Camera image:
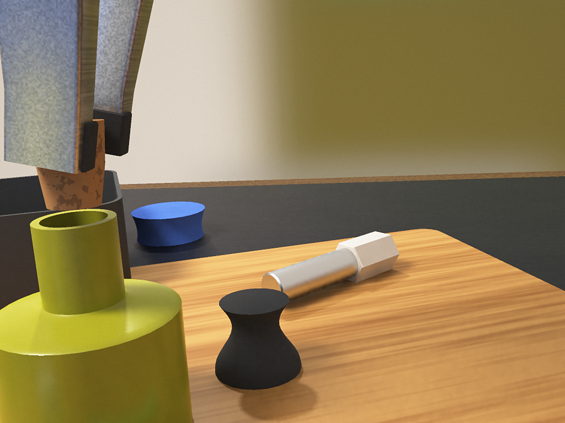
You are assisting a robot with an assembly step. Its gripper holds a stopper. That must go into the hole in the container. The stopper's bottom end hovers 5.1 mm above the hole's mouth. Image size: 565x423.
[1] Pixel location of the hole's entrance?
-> (73, 218)
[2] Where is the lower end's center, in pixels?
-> (74, 205)
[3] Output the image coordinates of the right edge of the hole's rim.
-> (107, 214)
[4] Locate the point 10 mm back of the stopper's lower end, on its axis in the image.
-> (71, 174)
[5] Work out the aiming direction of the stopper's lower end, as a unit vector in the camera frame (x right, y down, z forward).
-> [0.02, 0.98, 0.18]
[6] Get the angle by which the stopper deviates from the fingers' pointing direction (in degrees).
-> 11.3
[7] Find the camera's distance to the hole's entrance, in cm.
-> 22.3 cm
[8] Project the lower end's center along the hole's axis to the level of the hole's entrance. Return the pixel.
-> (76, 221)
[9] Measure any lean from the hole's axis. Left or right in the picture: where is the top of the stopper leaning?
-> Right
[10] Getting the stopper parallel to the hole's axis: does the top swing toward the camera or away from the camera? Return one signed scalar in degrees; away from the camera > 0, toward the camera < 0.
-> -2.6
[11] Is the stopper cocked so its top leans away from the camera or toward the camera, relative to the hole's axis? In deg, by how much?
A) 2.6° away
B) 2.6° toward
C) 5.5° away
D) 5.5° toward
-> A
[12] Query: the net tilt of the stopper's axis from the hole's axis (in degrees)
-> 3.7
